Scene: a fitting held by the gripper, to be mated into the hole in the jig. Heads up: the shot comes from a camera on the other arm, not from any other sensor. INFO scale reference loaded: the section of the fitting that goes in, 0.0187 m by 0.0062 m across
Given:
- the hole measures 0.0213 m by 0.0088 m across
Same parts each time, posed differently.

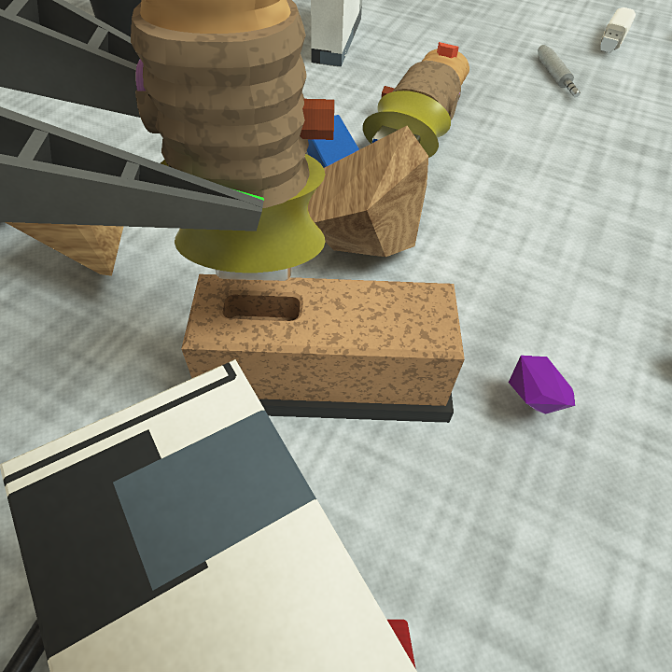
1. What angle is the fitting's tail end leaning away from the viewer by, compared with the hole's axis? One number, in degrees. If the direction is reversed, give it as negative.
1
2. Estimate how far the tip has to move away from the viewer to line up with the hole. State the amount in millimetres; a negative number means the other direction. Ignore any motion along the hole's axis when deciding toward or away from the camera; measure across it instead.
2
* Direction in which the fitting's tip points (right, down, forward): [-0.01, 0.60, 0.80]

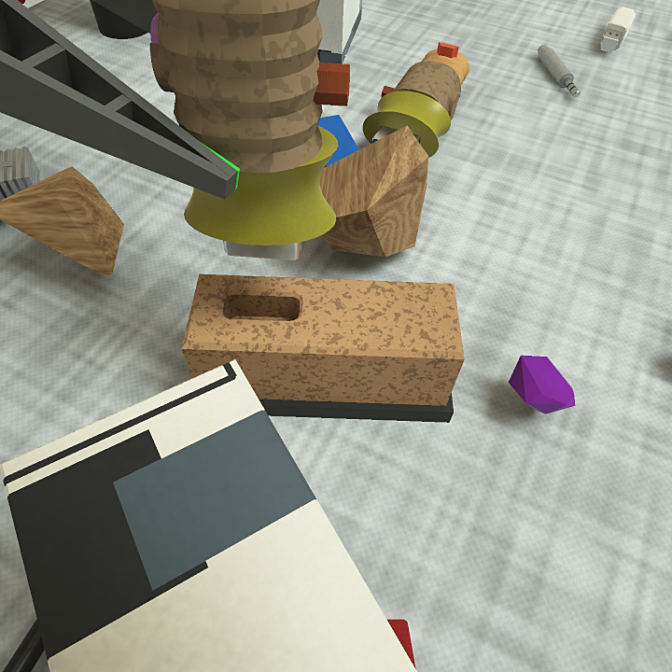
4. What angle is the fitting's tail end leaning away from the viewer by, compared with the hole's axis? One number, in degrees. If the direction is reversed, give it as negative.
4
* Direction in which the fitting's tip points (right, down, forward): [-0.02, 0.64, 0.77]

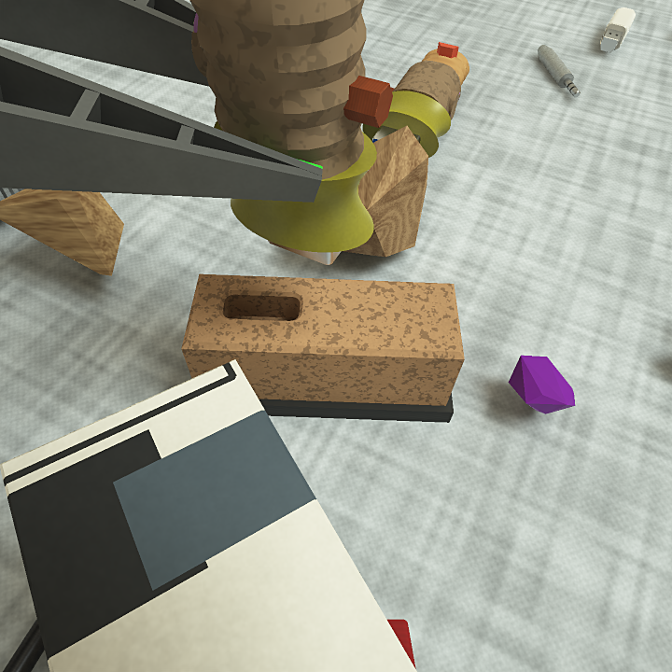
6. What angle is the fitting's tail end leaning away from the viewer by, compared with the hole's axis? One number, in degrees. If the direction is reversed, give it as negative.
0
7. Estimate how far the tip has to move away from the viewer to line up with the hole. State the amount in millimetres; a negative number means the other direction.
2
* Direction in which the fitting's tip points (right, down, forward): [0.03, 0.57, 0.82]

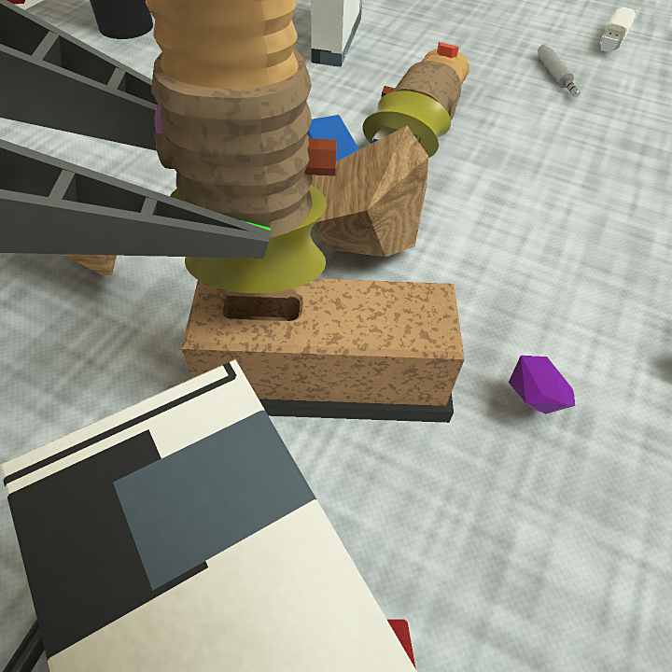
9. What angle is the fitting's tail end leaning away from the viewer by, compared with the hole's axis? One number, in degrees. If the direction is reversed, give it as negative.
0
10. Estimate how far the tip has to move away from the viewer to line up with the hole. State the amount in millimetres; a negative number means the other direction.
0
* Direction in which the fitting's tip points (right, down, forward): [-0.02, 0.58, 0.81]

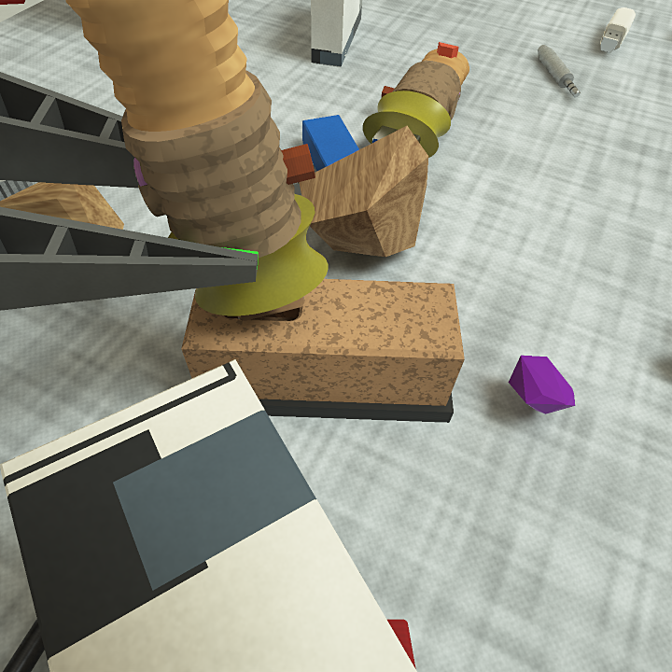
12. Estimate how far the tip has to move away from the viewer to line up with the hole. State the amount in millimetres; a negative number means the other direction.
2
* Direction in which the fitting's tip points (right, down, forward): [0.16, 0.57, 0.81]
